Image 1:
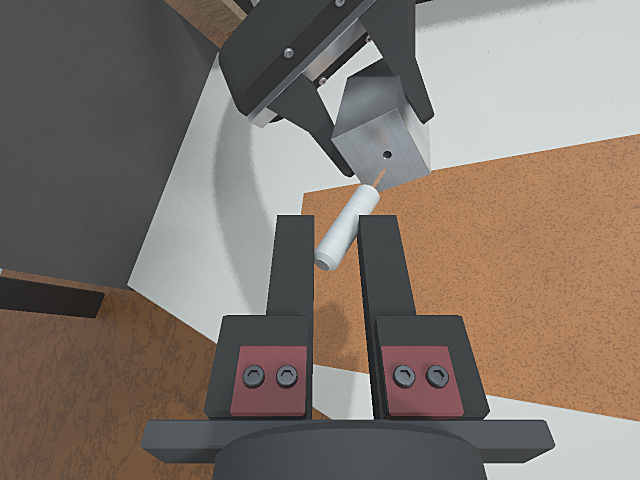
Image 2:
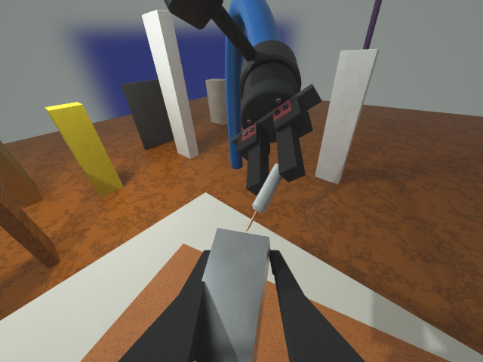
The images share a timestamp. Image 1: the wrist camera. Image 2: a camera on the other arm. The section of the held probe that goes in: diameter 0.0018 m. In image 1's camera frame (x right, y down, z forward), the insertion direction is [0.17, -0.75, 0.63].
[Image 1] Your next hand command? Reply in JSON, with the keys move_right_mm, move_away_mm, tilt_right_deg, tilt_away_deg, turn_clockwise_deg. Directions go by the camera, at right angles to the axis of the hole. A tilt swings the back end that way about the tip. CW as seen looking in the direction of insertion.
{"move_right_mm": 0.2, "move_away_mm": -1.4, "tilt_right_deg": 20, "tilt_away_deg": -3, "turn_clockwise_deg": 0}
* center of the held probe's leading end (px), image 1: (385, 167)
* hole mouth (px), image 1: (387, 155)
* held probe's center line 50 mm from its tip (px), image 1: (331, 249)
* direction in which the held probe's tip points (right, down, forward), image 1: [0.49, -0.71, 0.51]
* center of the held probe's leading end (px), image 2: (246, 231)
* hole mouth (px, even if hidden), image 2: (242, 240)
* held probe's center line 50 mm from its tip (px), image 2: (277, 173)
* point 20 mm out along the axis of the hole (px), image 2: (248, 213)
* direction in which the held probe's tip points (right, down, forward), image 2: [-0.49, 0.82, -0.31]
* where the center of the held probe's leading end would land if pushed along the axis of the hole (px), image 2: (243, 241)
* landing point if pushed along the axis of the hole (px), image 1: (386, 157)
